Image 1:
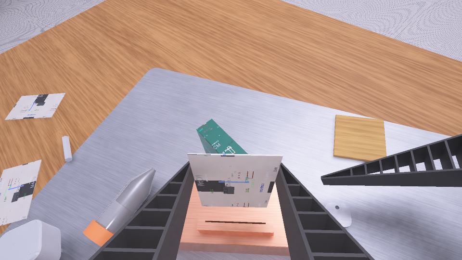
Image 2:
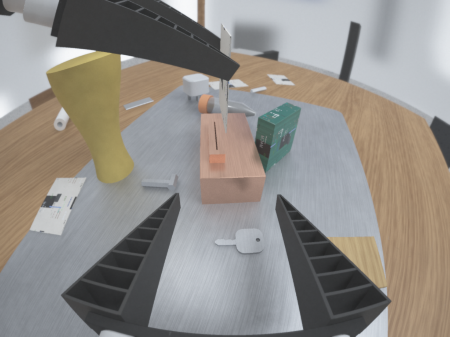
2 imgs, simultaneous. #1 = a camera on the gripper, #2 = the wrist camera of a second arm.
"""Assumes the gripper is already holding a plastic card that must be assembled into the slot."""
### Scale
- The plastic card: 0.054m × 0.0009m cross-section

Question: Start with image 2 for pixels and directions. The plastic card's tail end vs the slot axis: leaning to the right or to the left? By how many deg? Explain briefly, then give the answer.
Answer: Lower end at (222, 116)
50 mm back along its center line: (224, 69)
If it were straight, that would be at (223, 66)
The difference has a component of 0.2 px to the right
At about 1.17 px/mm, that's 0.2 / 1.17 = 0.2 mm
Its tail end leans asin(0.2 / 50) = 0° that way
Final answer: 0 degrees
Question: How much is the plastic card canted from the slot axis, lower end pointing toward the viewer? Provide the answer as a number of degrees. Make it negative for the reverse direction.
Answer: -7
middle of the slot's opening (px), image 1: (234, 222)
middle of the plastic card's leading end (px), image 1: (234, 206)
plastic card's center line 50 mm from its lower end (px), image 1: (234, 181)
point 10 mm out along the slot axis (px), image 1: (233, 218)
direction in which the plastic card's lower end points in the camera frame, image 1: [0.01, 0.58, 0.81]
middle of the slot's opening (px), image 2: (215, 134)
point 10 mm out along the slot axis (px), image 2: (215, 126)
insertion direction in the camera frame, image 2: [-0.03, 0.75, 0.67]
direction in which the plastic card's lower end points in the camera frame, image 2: [-0.03, 0.65, 0.76]
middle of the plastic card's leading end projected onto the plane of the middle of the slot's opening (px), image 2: (221, 135)
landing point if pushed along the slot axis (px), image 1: (237, 215)
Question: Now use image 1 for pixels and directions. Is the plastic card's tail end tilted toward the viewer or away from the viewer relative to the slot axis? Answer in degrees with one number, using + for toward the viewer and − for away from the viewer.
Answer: 3
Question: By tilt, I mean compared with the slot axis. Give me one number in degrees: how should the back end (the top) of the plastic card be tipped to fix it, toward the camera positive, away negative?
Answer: -3°
